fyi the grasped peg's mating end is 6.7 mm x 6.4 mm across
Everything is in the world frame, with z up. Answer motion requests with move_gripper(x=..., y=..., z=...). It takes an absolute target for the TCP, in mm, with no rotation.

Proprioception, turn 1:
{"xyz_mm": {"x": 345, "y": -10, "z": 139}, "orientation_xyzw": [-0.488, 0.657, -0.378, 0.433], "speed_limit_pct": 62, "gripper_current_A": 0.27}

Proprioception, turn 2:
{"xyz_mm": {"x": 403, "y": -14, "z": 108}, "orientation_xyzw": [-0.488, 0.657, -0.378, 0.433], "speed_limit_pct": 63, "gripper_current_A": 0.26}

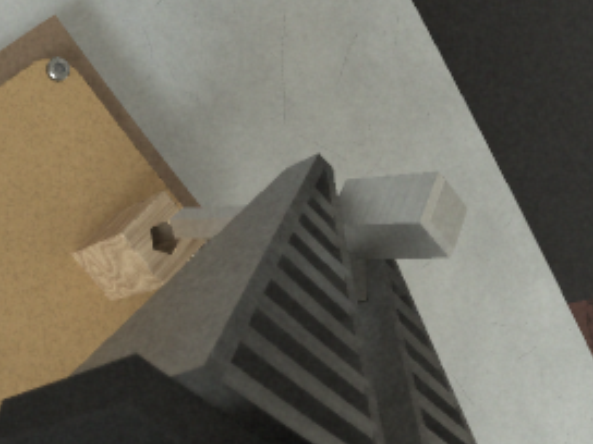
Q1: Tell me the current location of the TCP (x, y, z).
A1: {"x": 403, "y": -14, "z": 108}
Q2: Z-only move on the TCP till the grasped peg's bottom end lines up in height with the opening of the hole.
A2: move_gripper(x=403, y=-14, z=97)
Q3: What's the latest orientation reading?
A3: [-0.488, 0.657, -0.378, 0.433]
